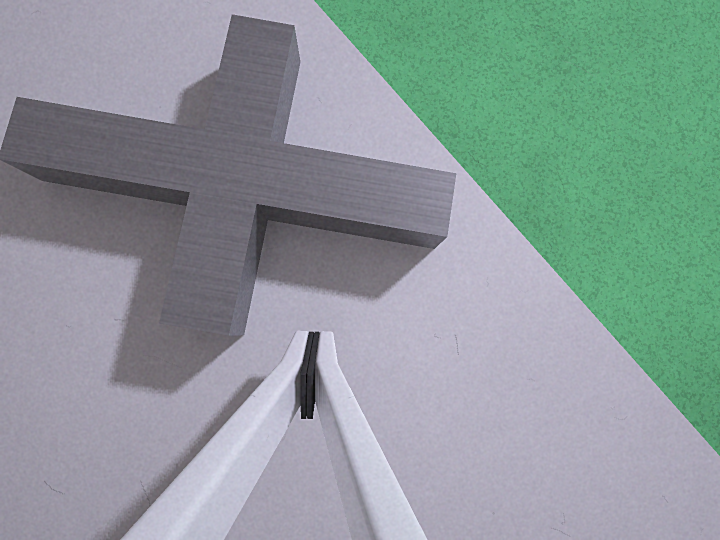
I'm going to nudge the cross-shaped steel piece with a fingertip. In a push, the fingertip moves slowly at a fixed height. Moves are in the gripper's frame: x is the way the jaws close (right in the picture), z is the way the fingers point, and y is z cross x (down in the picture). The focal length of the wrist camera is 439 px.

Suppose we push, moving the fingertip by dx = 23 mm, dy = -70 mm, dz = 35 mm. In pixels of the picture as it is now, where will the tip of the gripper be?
(387, 122)

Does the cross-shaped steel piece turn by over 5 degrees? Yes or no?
Yes
